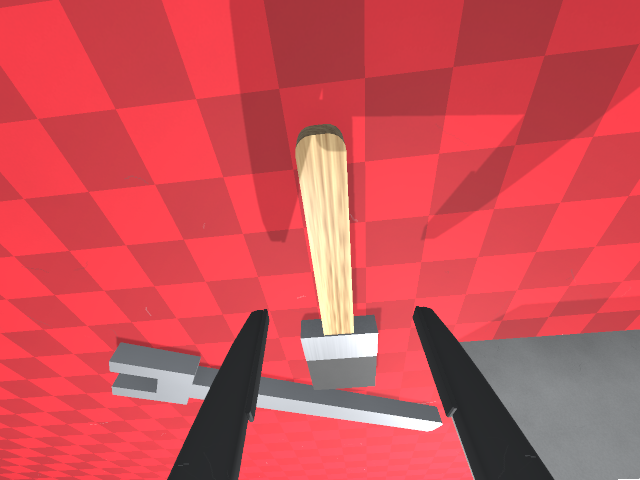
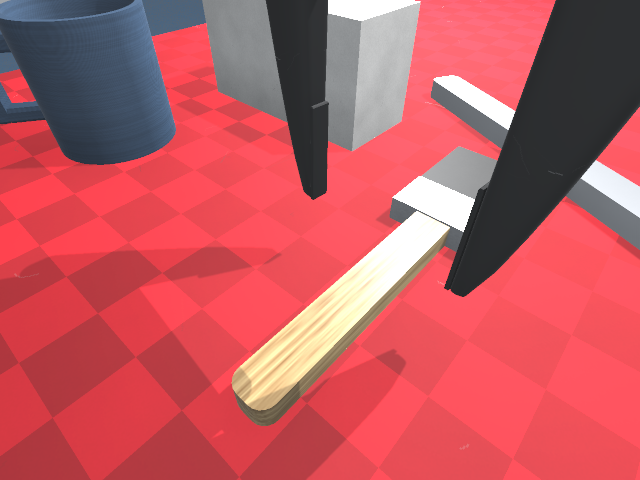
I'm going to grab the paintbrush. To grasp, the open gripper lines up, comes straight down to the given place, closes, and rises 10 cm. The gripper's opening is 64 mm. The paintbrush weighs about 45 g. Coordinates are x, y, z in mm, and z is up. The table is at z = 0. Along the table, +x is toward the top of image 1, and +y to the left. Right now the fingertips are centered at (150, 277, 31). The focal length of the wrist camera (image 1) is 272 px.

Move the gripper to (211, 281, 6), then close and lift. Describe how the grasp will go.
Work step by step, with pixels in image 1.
Open fingertips: (247, 156) and (417, 153)
Their height above the table: 6 mm
Way in: clear.
The fingers overlap it by 6 mm from their tips.
Width at the pads: 18 mm
Once gripped, the pads press on it head-on.
Weight: about 45 g
Center of mass: (338, 322), 104 mm horizontally from the middle of where it's gripped
The pads can hold that.
Answer: It's held firmly, and lifts cleanly.
